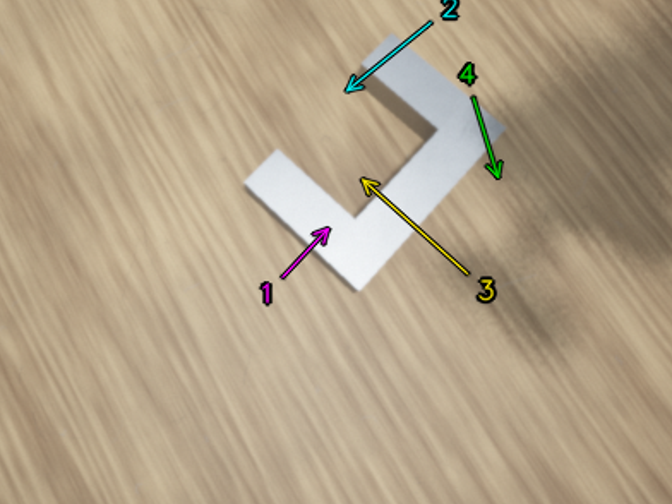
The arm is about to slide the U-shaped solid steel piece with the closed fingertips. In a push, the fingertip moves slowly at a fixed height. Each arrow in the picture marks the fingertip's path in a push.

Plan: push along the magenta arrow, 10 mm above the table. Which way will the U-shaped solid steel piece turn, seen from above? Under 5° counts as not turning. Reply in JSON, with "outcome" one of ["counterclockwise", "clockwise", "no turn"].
{"outcome": "no turn"}
